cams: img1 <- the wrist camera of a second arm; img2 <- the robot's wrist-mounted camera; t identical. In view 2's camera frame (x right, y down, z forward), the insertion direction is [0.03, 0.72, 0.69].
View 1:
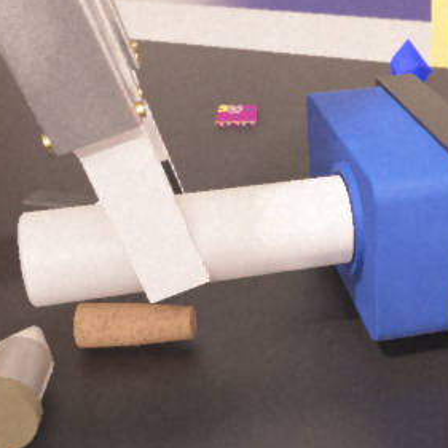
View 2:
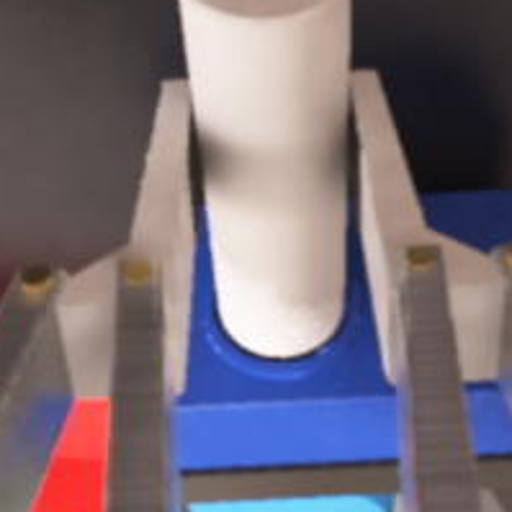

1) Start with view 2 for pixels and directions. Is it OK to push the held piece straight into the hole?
Yes. It's lined up and straight, so guide it straight in.
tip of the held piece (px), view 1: (342, 219)
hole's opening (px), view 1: (343, 219)
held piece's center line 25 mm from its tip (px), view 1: (270, 228)
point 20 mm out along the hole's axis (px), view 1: (285, 226)
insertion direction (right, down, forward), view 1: [0.96, -0.13, 0.23]
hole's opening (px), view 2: (281, 300)
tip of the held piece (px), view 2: (281, 300)
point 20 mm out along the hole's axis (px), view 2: (279, 251)
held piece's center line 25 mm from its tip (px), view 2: (278, 237)
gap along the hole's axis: 0.2 mm
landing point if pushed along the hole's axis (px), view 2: (281, 300)
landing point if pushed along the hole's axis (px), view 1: (343, 219)
